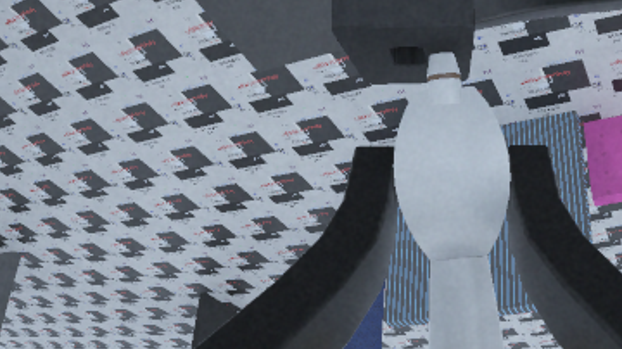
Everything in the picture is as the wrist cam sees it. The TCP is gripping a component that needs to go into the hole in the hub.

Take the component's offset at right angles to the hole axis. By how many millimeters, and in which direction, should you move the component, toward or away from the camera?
7.0 mm away from the camera
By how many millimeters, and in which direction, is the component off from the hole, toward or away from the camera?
7.0 mm toward the camera
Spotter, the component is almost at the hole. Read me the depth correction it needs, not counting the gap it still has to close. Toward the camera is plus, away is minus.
-7.0 mm
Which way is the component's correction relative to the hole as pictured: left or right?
Left
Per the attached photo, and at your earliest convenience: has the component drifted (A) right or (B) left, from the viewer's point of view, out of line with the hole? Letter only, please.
A
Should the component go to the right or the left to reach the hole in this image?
The left
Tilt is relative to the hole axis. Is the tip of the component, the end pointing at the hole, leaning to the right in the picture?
No
